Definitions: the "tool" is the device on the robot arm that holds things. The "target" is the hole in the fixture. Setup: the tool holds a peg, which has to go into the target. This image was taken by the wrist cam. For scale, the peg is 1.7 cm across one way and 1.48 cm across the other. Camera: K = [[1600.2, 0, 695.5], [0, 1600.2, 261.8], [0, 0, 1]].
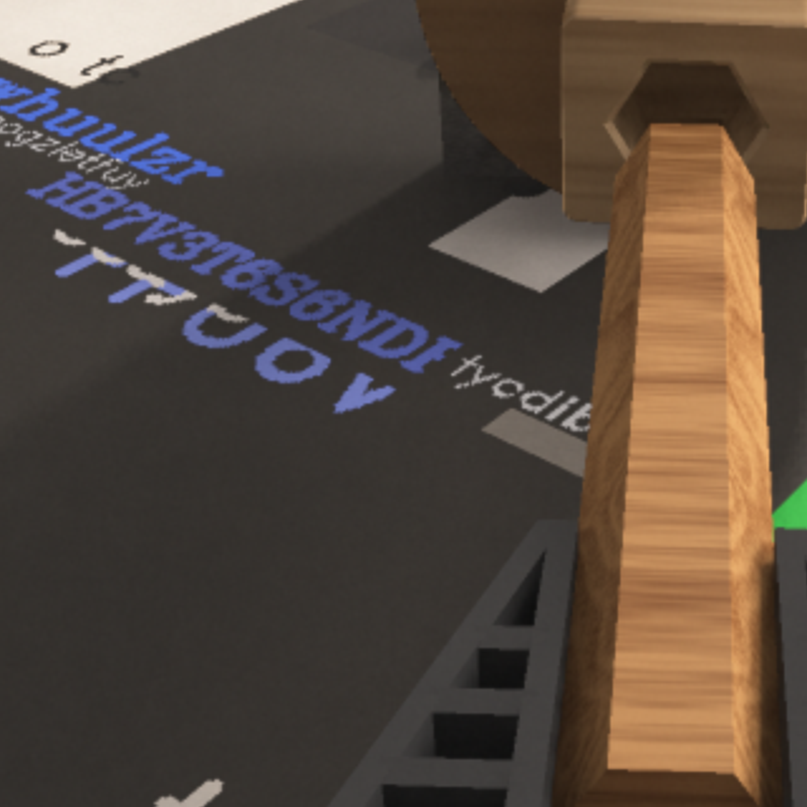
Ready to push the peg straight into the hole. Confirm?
Yes. It's lined up and straight, so slide it straight in.
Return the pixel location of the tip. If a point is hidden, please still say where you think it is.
(684, 178)
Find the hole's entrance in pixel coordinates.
(687, 127)
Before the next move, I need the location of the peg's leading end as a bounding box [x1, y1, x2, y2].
[619, 123, 750, 231]
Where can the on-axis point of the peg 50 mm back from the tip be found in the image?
(678, 421)
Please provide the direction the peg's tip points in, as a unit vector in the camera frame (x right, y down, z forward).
[0.01, -0.51, 0.86]
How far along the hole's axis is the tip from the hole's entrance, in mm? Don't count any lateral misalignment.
14.0 mm
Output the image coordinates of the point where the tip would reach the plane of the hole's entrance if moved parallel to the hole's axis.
(686, 128)
